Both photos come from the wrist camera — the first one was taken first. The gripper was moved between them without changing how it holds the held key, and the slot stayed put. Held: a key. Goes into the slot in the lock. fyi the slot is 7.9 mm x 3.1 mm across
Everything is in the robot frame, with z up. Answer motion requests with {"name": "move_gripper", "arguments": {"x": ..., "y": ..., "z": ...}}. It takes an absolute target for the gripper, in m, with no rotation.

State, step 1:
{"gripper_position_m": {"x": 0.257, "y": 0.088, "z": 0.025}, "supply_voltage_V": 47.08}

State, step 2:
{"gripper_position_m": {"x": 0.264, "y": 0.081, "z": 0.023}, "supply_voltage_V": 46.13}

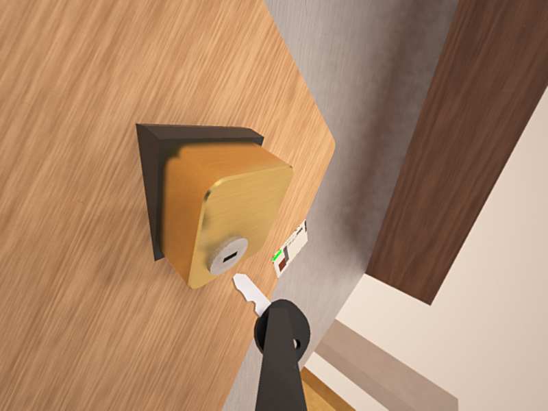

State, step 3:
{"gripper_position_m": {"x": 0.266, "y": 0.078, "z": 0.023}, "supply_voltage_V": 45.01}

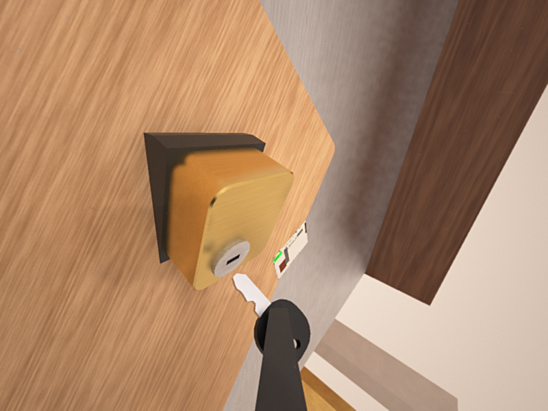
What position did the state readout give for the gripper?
{"x": 0.266, "y": 0.078, "z": 0.023}

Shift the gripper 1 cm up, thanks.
{"name": "move_gripper", "arguments": {"x": 0.266, "y": 0.078, "z": 0.033}}

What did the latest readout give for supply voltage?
45.01 V
